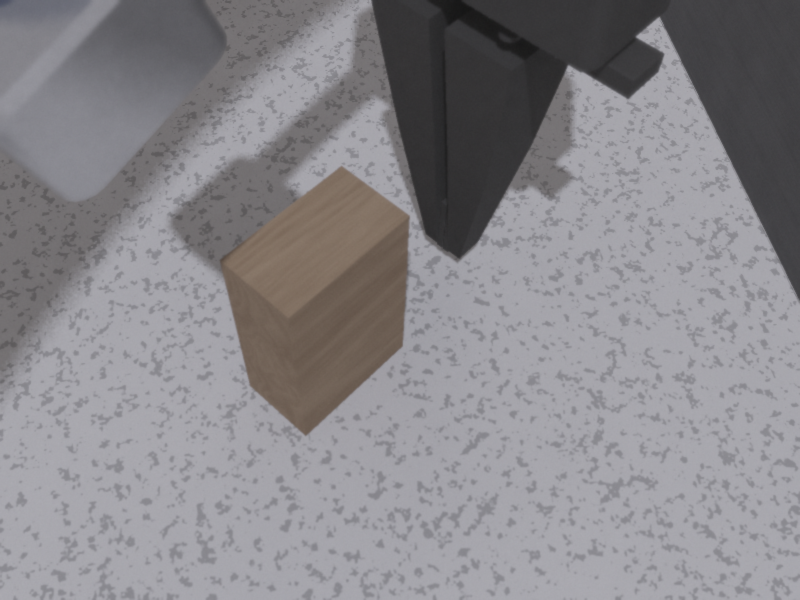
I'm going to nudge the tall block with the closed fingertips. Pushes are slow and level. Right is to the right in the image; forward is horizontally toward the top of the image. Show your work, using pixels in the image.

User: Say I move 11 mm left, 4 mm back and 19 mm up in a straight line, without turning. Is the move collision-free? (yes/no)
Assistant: Path of the gripper's tip: [451, 240] to [420, 211]
Height above the table: 9 mm to 27 mm
Nothing is in the way.
Answer: yes
